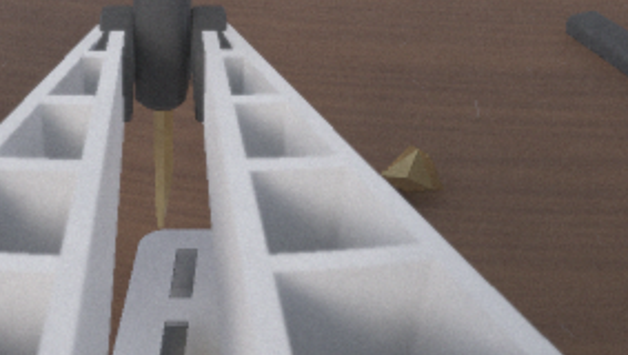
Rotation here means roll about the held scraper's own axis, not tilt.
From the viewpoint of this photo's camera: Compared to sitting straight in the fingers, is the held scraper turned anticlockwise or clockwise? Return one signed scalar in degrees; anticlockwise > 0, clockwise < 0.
-7
